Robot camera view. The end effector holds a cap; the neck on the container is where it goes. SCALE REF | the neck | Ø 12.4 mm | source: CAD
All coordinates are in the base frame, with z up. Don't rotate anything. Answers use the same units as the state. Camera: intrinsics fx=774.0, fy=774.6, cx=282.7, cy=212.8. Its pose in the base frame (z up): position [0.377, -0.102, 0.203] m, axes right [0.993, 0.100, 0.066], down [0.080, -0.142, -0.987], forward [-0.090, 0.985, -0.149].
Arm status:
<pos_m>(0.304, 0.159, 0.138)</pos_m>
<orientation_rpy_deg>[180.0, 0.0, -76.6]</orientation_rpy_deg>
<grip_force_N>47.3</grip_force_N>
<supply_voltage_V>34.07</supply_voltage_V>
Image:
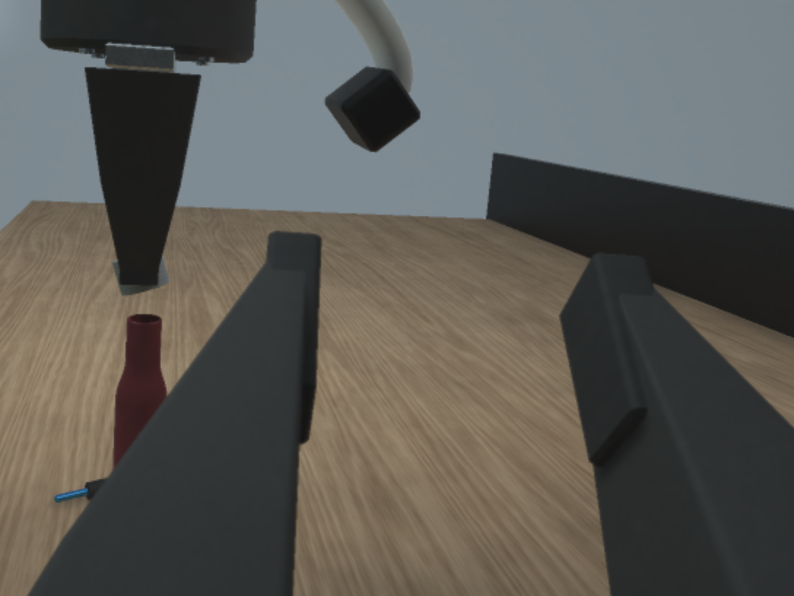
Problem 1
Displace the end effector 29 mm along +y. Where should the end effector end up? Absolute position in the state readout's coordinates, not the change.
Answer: (0.304, 0.188, 0.138)
